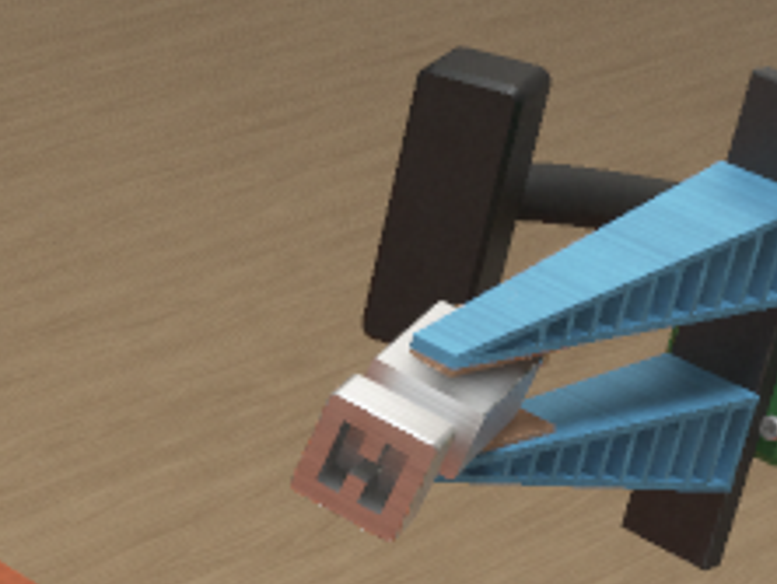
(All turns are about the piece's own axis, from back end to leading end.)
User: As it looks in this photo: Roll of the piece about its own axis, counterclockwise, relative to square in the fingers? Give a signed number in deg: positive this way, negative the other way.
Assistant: -11
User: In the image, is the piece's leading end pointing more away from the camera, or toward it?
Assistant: toward
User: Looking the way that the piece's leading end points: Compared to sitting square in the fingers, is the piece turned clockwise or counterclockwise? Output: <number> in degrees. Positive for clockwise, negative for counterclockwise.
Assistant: -11
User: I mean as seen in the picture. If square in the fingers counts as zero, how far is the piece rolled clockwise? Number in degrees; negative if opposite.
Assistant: +11
